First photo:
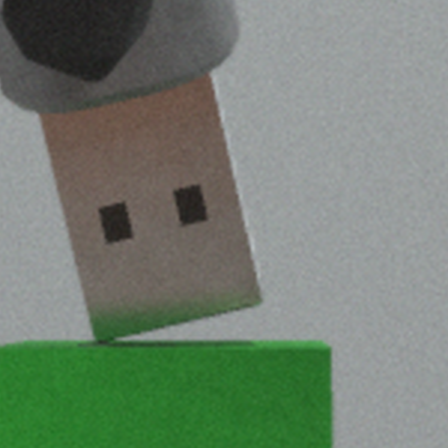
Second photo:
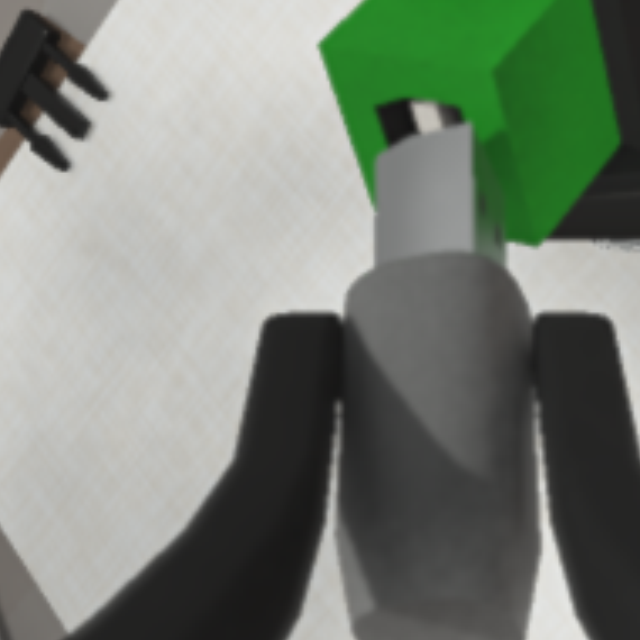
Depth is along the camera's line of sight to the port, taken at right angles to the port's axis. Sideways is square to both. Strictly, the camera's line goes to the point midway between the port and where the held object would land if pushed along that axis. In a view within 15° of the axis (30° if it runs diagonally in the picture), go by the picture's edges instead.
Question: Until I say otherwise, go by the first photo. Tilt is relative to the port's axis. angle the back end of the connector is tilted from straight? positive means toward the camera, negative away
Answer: +29°

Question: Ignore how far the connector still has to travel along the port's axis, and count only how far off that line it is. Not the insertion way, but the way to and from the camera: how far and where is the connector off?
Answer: 2.8 mm too close to the camera

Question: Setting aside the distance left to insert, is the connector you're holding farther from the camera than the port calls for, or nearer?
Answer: Nearer

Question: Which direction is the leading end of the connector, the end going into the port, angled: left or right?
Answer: right

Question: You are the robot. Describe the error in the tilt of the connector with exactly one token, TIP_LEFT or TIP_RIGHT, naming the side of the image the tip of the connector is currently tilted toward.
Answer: TIP_RIGHT
